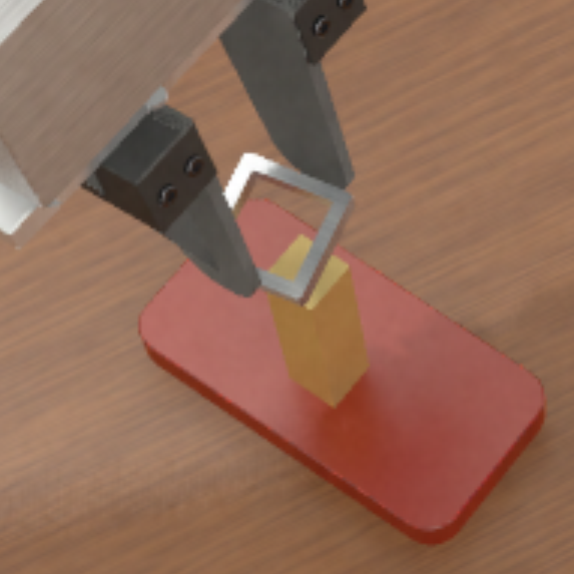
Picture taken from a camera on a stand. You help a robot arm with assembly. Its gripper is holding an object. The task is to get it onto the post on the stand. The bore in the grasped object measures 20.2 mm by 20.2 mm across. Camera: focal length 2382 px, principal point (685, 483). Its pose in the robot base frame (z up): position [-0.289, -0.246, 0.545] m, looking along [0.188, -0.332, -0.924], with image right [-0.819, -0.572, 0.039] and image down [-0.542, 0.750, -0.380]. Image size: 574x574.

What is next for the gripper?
Tilt the object's upper end 8° to the right and 6° further from the camera, pivoting on its bottom. Roll it 11° clockwise, as seen from its upper end. Shift the object 4.0 mm to the right and 5.3 mm nearer to the camera. Then push it straight on.

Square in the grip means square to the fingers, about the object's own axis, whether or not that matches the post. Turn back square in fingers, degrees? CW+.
+11°

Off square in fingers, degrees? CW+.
-11°

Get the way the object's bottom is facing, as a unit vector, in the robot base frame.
[-0.01, -0.17, -0.99]

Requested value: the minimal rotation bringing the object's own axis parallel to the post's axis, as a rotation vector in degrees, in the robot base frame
[10, -1, 0]

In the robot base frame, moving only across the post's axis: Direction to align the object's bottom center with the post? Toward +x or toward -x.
-x
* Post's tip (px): (306, 271)
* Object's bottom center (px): (278, 233)
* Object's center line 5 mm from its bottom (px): (272, 225)
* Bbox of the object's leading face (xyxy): [198, 160, 357, 308]
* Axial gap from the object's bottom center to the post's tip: 10.4 mm
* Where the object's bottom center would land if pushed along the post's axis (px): (283, 255)
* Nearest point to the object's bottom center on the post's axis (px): (300, 250)
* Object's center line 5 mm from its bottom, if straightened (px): (275, 222)
